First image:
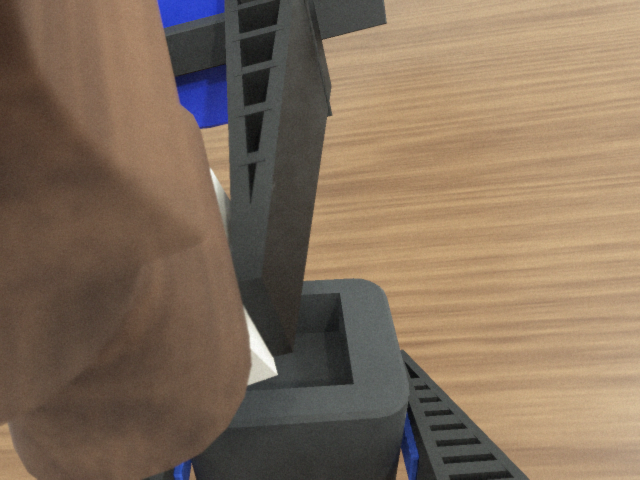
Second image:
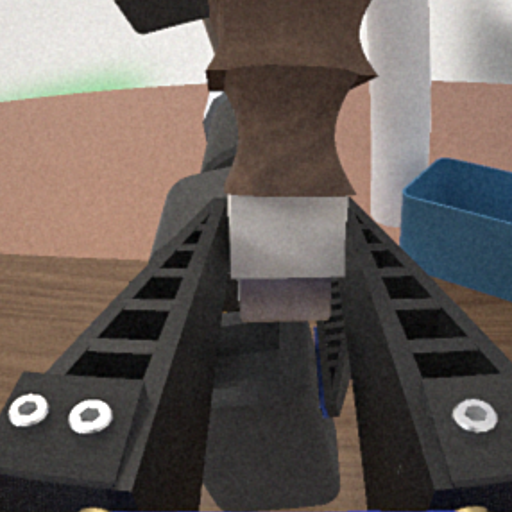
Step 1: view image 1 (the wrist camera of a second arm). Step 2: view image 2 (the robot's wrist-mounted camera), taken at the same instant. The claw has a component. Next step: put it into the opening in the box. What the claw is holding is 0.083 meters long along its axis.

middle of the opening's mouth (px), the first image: (285, 338)
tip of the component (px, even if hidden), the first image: (203, 334)
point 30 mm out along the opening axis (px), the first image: (278, 222)
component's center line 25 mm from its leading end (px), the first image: (143, 283)
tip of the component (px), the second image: (280, 309)
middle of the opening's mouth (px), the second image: (234, 353)
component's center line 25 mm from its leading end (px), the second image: (281, 219)
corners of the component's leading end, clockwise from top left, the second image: (239, 299), (312, 297), (327, 320), (243, 322)
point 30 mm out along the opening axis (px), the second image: (202, 270)
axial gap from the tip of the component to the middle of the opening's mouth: 8.8 mm
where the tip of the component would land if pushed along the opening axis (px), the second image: (287, 331)
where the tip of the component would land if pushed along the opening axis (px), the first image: (209, 364)

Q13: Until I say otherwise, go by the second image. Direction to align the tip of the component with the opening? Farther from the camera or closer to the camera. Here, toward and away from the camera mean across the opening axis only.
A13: closer

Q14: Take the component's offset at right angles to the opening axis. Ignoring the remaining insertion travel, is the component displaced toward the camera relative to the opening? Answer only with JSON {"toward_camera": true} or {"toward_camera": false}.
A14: {"toward_camera": false}

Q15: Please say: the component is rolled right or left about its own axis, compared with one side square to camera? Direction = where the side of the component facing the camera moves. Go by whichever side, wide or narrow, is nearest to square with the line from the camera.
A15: right

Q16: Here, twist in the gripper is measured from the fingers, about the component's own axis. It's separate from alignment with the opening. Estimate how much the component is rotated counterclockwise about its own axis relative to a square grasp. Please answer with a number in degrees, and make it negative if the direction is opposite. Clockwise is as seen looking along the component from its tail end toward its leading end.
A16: 7

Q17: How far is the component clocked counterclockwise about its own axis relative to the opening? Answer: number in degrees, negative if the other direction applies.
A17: 10

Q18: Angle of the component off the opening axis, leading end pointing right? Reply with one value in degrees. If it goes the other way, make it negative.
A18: -18

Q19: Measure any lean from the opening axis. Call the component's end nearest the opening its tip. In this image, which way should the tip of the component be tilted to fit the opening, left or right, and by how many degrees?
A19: Right, 18 degrees

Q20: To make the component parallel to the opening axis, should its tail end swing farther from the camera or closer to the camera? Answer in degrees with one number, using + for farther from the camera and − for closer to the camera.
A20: -20

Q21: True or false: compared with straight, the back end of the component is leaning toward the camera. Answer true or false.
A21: false

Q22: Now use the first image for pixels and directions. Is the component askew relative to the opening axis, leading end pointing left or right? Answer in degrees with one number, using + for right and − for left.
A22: 15

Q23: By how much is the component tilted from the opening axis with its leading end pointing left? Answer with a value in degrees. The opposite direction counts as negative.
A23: -15
